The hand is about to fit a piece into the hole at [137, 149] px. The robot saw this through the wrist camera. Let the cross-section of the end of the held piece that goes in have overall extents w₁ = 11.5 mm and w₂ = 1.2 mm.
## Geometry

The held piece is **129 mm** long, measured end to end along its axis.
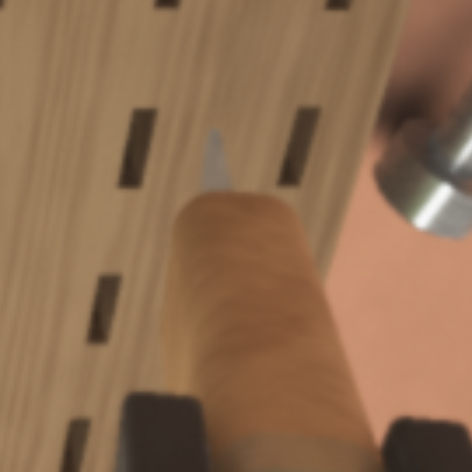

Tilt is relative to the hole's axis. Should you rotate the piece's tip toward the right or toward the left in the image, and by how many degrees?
Toward the left, 3°
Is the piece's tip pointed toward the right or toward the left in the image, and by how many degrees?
Toward the right, 3°
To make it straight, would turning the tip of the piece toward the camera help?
Yes
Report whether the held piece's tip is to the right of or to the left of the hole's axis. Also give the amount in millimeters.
Right, 8.2 mm
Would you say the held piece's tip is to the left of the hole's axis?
No
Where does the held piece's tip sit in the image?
[206, 158]
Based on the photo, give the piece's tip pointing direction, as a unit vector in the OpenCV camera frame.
[0.05, -0.34, 0.94]
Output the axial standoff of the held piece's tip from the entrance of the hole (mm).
6.4 mm
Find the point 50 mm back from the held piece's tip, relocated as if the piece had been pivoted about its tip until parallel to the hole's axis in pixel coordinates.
[304, 429]
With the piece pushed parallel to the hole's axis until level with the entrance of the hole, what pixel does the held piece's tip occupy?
[195, 128]
